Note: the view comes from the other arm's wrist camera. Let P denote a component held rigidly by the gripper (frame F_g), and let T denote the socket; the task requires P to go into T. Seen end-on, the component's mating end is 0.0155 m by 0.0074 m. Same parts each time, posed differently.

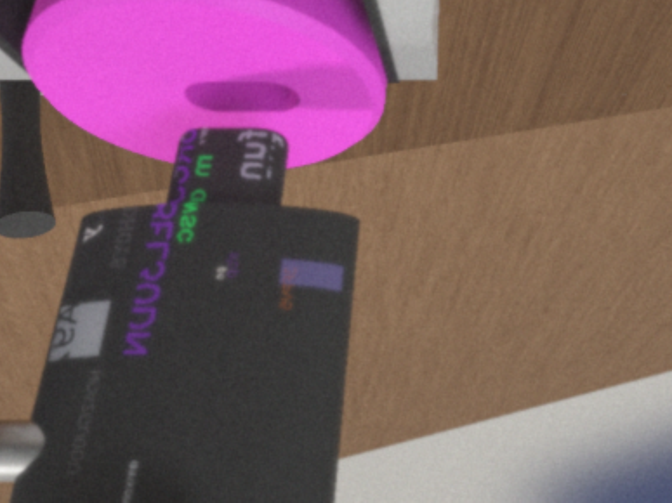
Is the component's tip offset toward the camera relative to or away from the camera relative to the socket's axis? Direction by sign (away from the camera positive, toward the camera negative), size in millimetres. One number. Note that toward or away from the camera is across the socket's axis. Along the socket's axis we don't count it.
0.0
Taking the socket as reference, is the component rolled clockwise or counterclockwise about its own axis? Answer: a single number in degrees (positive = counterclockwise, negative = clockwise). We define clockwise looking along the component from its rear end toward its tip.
0
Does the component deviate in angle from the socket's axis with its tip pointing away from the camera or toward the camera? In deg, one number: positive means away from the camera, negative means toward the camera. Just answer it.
0
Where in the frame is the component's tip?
(235, 139)
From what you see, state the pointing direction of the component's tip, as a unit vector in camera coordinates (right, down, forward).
[0.00, -0.85, 0.52]
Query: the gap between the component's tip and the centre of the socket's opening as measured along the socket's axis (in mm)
7.1 mm

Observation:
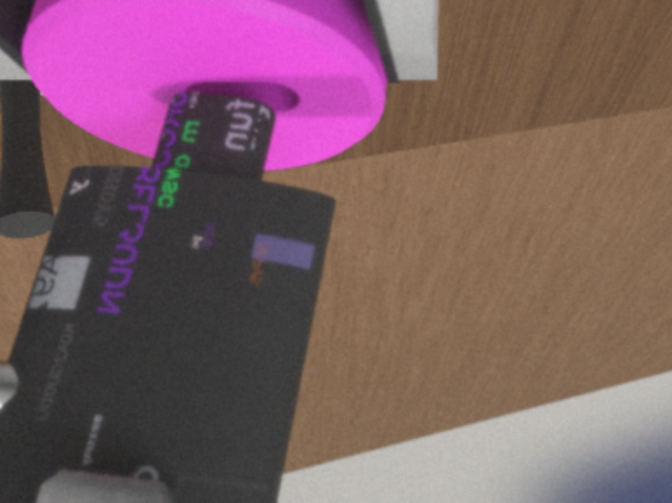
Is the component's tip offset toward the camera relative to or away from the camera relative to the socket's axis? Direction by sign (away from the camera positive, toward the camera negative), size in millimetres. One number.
1.0
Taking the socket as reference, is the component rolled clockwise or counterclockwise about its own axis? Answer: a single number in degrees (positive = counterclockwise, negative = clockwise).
-2
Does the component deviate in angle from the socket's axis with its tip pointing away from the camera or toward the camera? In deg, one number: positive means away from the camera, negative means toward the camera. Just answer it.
-7
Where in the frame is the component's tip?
(224, 105)
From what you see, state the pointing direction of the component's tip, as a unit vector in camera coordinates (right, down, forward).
[0.10, -0.89, 0.44]
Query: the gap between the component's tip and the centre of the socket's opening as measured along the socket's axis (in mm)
1.3 mm

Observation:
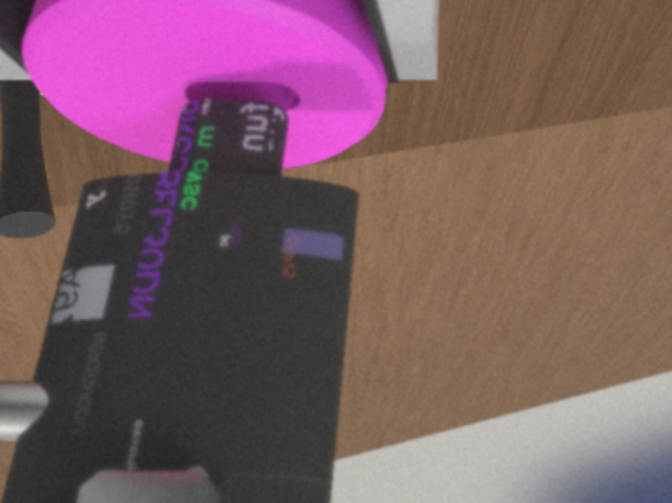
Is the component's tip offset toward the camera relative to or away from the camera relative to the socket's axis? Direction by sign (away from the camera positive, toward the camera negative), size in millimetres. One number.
0.2
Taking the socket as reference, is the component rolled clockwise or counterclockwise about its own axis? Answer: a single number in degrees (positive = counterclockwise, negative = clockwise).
-3
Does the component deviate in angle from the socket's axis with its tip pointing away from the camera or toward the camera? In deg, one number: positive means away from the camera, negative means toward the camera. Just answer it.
0
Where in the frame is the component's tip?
(236, 112)
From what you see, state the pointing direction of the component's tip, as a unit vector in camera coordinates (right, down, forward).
[0.00, -0.85, 0.52]
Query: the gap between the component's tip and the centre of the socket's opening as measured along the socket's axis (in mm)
2.6 mm

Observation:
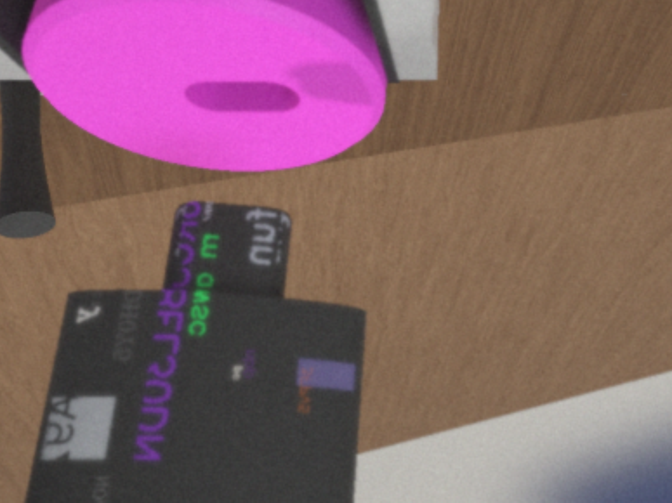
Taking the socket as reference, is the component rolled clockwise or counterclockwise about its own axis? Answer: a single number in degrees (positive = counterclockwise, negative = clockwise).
-15
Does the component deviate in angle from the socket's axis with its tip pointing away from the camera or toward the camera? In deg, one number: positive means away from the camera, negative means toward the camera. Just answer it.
-5
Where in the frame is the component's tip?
(235, 212)
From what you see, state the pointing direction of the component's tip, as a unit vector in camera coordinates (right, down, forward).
[0.00, -0.90, 0.44]
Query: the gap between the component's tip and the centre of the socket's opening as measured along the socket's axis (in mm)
18.4 mm
